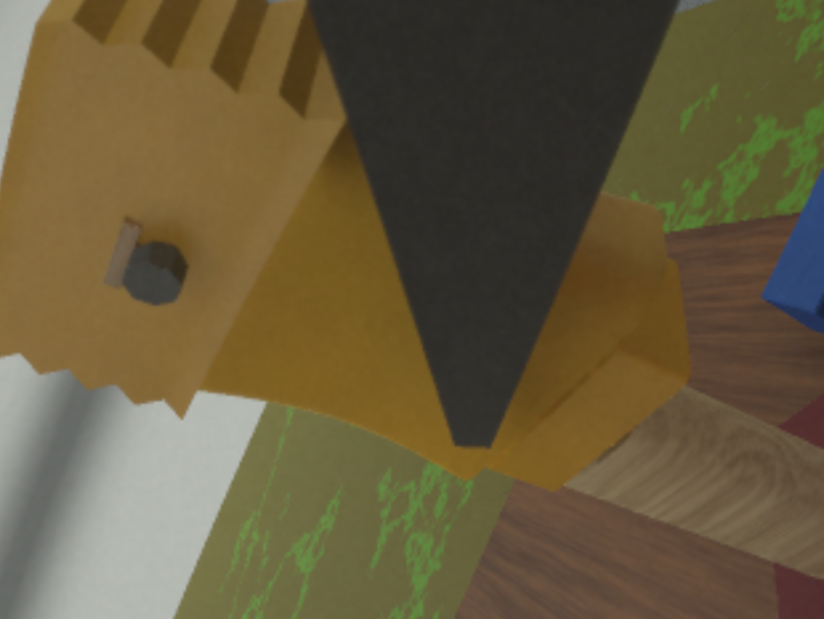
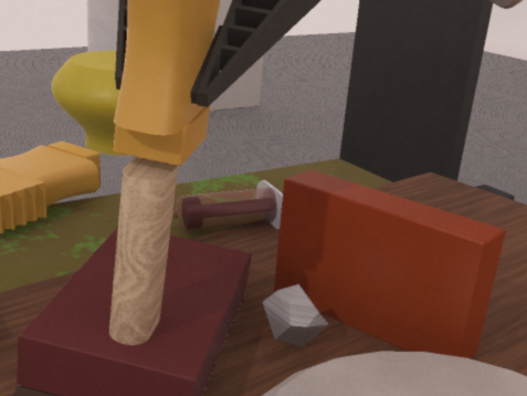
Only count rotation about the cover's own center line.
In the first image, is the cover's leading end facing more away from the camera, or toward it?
Away
